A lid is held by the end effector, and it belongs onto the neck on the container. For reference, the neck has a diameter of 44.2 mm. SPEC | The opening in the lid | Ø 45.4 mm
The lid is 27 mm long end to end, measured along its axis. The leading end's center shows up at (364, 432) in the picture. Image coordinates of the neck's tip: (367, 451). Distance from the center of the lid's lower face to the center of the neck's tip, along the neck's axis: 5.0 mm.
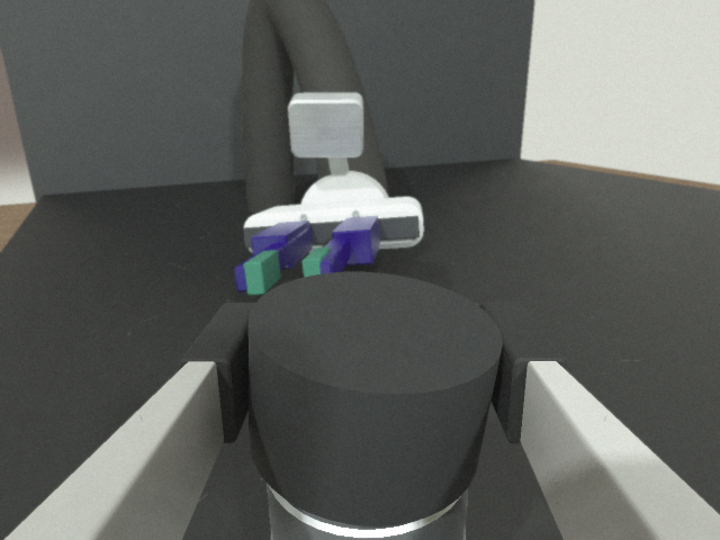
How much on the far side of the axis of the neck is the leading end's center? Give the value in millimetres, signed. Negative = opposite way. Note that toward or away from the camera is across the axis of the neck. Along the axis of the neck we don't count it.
0.0
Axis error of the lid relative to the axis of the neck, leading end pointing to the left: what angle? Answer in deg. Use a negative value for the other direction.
5
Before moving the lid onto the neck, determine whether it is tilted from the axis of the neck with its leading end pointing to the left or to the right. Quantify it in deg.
5° left
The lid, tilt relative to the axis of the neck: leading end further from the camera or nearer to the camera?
further
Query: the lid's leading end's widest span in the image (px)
230
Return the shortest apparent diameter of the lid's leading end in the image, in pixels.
156
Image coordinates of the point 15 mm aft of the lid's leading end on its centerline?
(370, 373)
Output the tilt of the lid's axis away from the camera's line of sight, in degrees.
51
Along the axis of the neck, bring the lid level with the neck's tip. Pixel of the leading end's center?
(364, 451)
